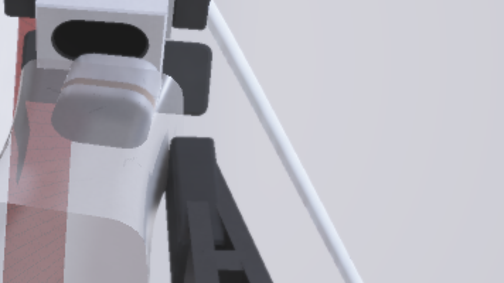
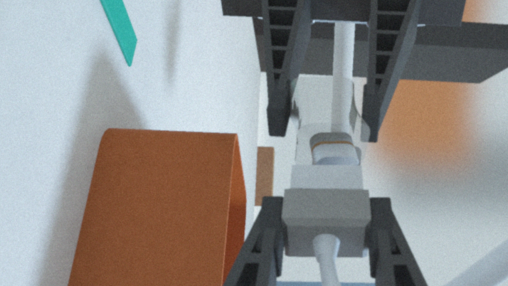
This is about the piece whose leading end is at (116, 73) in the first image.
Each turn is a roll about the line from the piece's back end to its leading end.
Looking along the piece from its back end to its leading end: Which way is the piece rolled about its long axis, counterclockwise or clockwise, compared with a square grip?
counterclockwise
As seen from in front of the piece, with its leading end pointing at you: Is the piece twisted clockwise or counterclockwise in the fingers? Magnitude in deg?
6° clockwise
